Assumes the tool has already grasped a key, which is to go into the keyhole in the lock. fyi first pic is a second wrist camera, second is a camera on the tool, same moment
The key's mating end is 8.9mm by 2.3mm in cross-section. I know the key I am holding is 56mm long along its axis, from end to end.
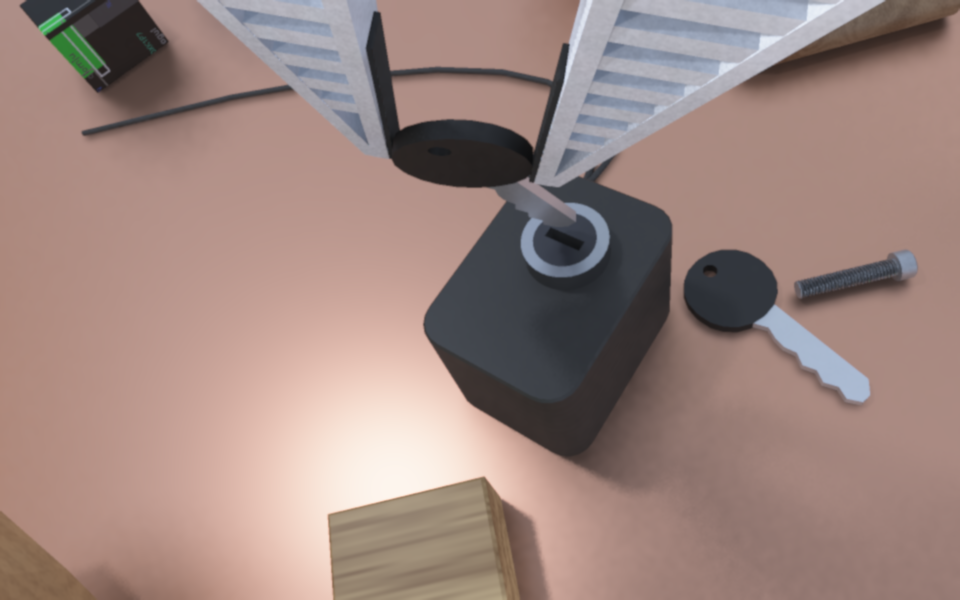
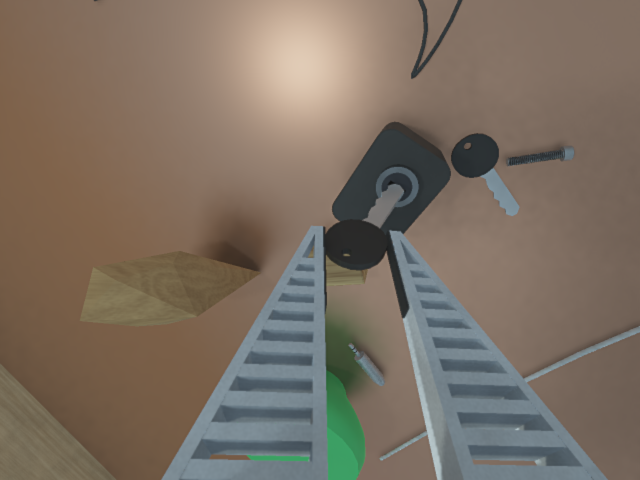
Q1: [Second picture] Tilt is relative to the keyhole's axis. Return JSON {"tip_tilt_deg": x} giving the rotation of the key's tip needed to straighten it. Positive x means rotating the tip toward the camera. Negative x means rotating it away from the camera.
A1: {"tip_tilt_deg": -18}

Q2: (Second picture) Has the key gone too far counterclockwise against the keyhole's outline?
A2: Yes

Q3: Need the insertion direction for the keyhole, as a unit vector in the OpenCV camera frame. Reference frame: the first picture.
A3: [0.21, 0.48, 0.85]

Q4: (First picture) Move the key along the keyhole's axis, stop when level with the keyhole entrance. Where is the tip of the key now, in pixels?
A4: (565,232)

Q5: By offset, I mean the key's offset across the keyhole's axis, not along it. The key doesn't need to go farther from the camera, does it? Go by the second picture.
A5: Yes, it does.

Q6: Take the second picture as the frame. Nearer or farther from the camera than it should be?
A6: nearer

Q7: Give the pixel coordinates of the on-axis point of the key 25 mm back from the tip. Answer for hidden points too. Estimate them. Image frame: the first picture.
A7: (512,188)

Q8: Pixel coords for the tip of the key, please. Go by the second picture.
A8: (396,186)

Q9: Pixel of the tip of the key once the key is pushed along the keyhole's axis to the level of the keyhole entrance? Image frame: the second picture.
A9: (397,184)

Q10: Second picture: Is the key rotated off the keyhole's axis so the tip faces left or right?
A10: right

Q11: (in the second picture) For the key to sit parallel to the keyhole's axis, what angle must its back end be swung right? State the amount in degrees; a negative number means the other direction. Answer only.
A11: +17

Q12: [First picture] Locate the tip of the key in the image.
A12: (562,221)

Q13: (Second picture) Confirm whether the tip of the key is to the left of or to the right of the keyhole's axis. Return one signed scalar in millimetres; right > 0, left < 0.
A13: 0.0

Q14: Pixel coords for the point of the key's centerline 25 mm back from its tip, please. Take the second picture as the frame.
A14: (375,216)

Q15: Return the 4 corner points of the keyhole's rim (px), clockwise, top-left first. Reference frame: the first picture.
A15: (550,227), (584,242), (578,251), (544,235)

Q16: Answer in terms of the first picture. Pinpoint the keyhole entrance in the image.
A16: (564,238)

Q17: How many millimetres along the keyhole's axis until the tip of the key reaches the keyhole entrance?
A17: 4.4 mm

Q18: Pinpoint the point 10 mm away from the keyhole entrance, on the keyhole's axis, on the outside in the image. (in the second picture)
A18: (395,193)

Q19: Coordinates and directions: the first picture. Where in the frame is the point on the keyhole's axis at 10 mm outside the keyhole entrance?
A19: (559,214)

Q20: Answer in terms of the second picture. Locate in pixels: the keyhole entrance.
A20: (396,187)

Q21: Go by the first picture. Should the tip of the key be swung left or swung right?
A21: It should be swung left.

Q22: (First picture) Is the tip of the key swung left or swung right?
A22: It's swung right.
